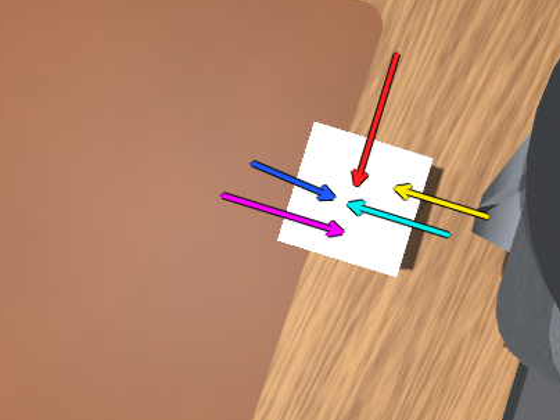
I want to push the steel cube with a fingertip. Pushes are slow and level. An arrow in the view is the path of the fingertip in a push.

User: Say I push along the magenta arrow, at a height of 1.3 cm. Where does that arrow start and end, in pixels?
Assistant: From (223, 195) to (340, 231)

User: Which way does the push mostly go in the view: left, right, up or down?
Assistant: right

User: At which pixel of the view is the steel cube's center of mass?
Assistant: (352, 203)

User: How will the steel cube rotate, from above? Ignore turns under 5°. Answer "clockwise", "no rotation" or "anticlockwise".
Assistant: anticlockwise
